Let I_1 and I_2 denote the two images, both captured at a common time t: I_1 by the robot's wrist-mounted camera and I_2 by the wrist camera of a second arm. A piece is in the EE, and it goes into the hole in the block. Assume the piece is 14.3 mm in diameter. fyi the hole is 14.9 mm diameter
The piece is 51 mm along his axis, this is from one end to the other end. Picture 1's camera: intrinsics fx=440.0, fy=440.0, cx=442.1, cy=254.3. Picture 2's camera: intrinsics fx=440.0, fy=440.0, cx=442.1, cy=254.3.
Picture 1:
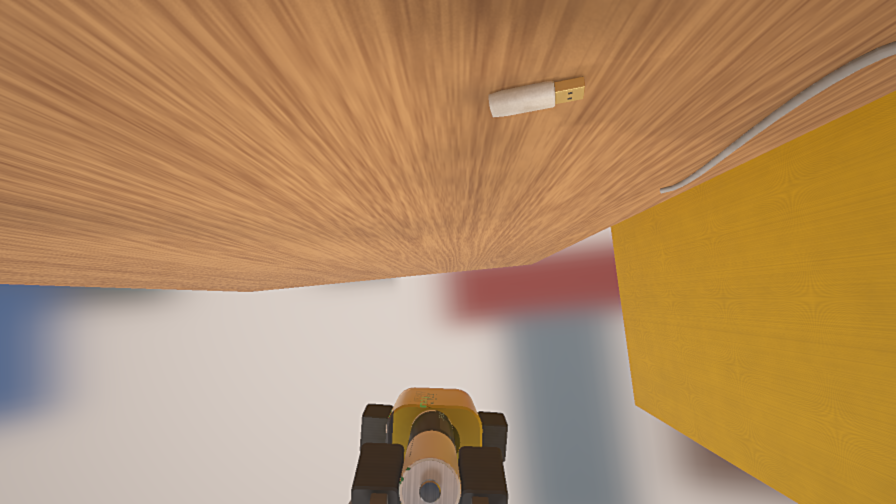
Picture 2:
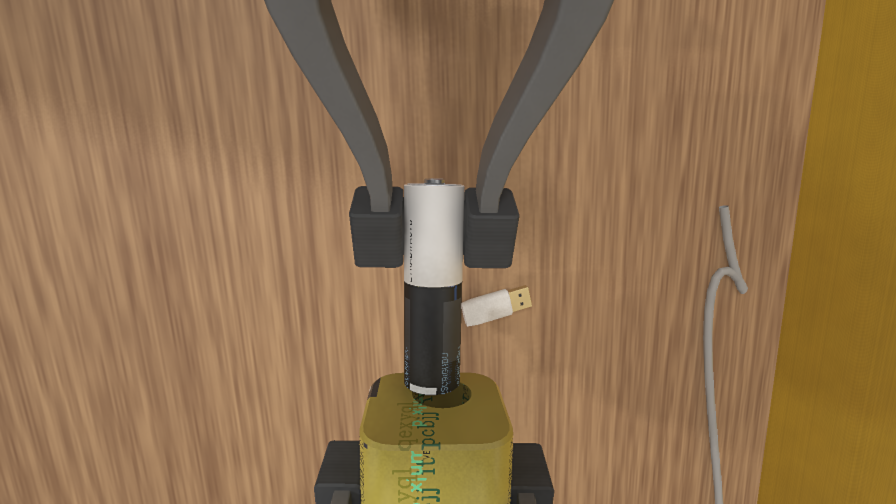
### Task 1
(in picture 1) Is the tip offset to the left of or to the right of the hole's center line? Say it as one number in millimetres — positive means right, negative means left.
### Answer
-2.3
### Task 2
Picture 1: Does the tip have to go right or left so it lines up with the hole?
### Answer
right
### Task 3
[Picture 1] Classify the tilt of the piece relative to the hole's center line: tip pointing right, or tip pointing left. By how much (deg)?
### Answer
0°
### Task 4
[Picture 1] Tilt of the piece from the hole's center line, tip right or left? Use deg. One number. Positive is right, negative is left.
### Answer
0
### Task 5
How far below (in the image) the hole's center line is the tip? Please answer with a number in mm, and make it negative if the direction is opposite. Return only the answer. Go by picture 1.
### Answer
-3.7
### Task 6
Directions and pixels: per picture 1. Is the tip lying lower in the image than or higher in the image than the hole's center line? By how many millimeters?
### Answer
higher, 3.7 mm
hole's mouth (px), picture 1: (438, 441)
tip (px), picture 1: (432, 431)
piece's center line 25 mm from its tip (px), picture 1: (431, 454)
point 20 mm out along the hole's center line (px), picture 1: (438, 461)
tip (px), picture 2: (431, 382)
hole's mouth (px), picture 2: (441, 392)
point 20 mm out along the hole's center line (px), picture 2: (442, 315)
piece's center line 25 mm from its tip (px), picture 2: (433, 287)
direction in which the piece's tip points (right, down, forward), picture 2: [-0.02, 0.98, 0.18]
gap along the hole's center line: 0.9 mm
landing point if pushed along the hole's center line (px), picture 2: (431, 385)
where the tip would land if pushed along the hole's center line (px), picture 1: (432, 430)
